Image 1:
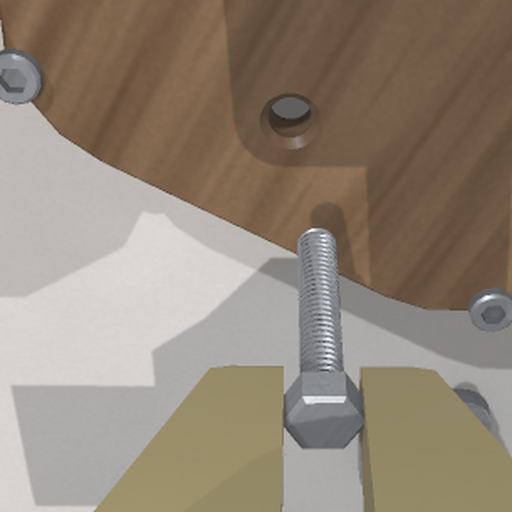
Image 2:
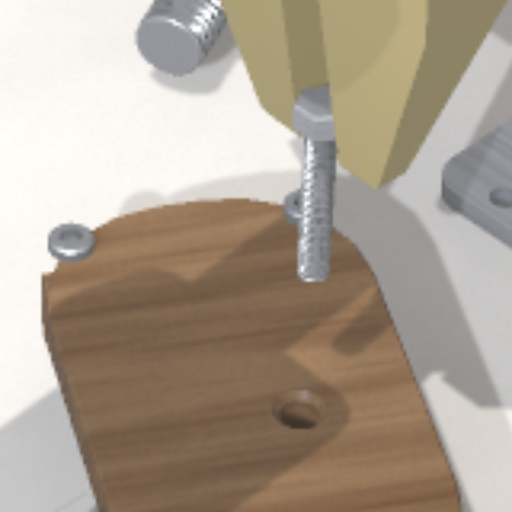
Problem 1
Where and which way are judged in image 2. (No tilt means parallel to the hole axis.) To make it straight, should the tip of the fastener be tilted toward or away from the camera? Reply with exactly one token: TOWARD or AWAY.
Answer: AWAY
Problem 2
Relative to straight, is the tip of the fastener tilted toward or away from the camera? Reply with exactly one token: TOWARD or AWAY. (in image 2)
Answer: TOWARD
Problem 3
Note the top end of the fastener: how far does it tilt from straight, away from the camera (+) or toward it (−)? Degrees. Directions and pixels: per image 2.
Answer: 3°
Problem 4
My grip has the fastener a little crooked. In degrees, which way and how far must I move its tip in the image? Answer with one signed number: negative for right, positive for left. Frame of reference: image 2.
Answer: -2°
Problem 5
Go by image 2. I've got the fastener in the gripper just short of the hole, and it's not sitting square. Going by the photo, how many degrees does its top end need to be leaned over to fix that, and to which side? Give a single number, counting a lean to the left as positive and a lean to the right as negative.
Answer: 2°
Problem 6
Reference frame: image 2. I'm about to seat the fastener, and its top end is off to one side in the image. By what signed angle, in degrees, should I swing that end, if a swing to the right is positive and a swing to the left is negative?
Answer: -2°
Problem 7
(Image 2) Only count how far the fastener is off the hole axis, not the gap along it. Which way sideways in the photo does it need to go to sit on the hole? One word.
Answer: left
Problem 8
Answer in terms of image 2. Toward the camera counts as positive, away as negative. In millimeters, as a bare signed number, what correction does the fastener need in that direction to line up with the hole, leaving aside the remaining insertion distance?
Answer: 5
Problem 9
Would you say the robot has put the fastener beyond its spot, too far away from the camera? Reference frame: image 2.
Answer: Yes
